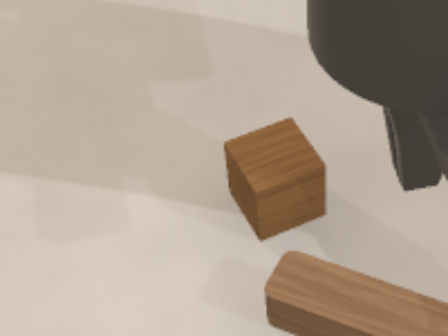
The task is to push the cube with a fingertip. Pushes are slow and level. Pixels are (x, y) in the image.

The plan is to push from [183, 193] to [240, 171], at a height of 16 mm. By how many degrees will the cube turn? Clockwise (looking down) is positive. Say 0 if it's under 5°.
16
